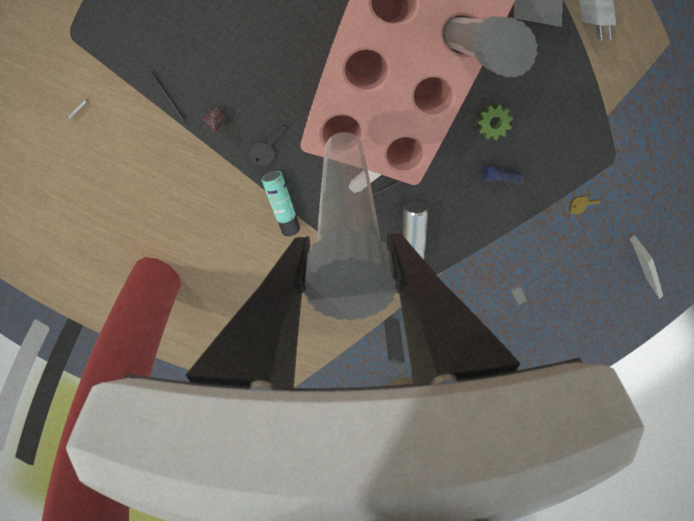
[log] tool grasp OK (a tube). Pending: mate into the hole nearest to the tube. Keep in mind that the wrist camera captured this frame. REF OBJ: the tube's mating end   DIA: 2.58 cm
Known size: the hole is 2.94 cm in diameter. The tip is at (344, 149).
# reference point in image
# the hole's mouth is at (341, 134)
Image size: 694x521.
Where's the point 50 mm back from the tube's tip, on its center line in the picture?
(345, 186)
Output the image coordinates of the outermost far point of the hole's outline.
(342, 151)
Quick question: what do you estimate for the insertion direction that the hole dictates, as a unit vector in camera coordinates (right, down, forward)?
[-0.02, -0.70, 0.72]
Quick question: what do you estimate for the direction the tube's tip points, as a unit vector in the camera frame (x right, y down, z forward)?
[-0.03, -0.68, 0.73]
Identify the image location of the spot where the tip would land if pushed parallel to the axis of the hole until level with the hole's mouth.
(343, 134)
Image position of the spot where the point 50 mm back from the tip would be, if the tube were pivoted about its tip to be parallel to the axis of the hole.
(345, 188)
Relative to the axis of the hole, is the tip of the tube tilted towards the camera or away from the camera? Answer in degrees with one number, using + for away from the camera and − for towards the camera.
+2
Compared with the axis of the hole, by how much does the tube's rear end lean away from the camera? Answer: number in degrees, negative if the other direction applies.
-2
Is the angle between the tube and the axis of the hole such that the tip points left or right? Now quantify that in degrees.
0°
